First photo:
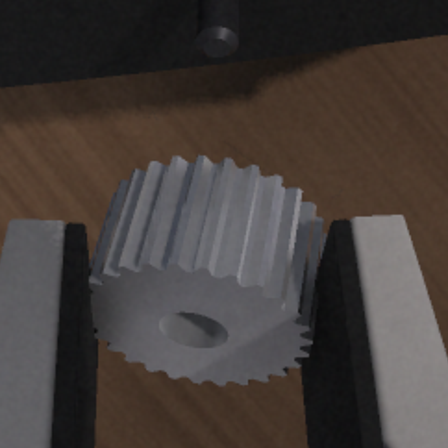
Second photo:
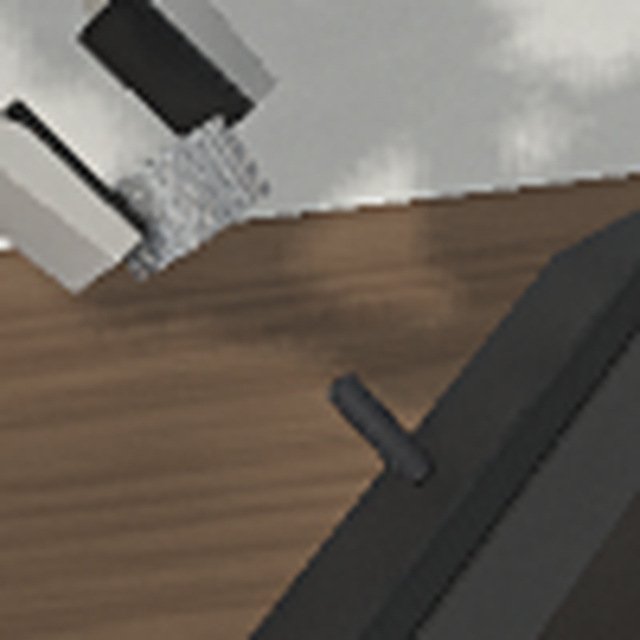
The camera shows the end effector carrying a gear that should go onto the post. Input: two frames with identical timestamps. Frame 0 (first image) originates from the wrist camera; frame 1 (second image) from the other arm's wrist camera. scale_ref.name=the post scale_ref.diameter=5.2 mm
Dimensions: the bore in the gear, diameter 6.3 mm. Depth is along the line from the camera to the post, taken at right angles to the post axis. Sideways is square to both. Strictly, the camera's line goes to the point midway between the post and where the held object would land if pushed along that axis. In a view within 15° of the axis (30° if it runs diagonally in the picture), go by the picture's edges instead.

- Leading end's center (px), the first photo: (217, 227)
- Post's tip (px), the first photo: (216, 48)
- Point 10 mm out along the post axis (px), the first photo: (214, 111)
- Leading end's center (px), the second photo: (203, 234)
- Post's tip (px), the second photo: (336, 382)
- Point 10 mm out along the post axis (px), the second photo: (287, 327)
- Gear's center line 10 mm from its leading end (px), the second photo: (162, 171)
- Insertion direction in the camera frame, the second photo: [0.63, 0.74, 0.22]
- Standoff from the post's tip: 26.8 mm
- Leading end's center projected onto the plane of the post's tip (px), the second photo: (339, 384)
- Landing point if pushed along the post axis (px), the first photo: (224, 36)

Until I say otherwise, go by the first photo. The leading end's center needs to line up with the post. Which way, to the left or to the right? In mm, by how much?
Left, 0.8 mm

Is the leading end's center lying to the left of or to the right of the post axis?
Right

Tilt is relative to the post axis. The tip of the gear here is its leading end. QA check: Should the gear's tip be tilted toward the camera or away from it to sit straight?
The tip should be tilted 2° toward the camera.

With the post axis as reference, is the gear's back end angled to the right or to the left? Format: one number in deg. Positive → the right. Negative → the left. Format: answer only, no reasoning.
-8

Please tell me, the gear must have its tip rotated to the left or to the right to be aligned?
To the left.

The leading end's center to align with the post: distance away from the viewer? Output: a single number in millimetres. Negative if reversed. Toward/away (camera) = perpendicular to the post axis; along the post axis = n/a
2.0

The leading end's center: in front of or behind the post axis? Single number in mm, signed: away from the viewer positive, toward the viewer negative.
-2.0

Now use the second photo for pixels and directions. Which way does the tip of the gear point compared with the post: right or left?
Left

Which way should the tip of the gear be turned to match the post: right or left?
Right
